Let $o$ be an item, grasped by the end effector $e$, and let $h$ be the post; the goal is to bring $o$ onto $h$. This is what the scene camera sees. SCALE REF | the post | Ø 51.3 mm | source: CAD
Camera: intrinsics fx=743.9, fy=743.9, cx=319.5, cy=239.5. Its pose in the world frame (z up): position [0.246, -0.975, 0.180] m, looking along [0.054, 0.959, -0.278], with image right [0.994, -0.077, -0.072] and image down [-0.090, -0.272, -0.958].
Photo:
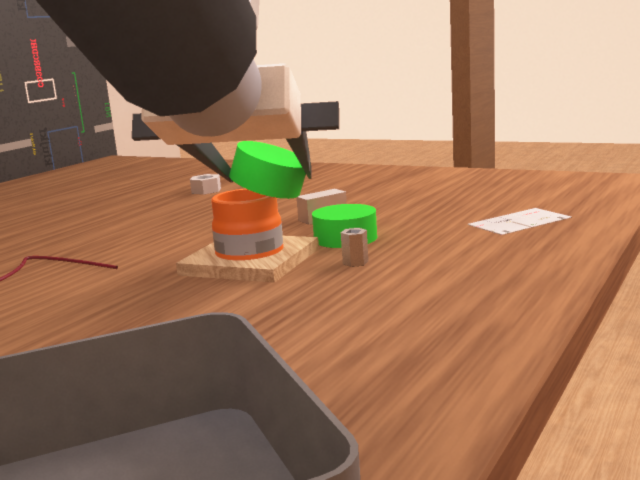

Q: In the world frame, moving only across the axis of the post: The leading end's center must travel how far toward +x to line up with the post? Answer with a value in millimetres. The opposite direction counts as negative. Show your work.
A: Move to the right ≈ -16.9 mm, along [1.00, 0.03, 0.00]
Move away from the viewer ≈ 25.1 mm, along [-0.03, 1.00, 0.00]
x: -16.9 × 1.0 + 25.1 × -0.03 = -17.7 mm
So: -17.7

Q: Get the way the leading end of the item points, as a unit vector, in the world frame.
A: [-0.35, 0.09, -0.93]

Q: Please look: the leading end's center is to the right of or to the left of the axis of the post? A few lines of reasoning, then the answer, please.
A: Leading end at [264, 184], post at [243, 195]
Gap along the axis ≈ 12.0 mm
Pushed straight on, it lands at [266, 200]
Its miss has a component of 21.9 px to the right
Scale that way ≈ 1.3 px/mm
Offset = 21.9 / 1.3 = 16.8 mm
So: right

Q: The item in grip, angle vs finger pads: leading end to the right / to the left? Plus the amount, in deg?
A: left, 21 degrees

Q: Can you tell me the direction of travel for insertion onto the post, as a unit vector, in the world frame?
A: [0.00, 0.00, -1.00]

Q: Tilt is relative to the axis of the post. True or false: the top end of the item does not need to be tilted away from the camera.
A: False

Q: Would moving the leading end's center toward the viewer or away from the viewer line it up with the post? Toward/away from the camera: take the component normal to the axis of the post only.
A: away

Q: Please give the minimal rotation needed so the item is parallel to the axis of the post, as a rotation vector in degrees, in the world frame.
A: [-5, -20, 0]

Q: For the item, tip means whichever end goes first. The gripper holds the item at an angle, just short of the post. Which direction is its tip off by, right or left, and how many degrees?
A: Left, 20 degrees

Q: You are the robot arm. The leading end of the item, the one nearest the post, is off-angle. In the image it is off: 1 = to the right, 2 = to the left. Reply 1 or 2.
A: 2

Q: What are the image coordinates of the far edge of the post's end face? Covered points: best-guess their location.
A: [243, 188]

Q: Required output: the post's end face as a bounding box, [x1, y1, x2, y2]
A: [212, 188, 274, 202]

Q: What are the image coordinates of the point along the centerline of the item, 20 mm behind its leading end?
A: [271, 159]

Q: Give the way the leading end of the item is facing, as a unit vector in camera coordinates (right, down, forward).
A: [-0.28, 0.90, 0.32]

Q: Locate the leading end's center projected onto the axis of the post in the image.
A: [242, 180]
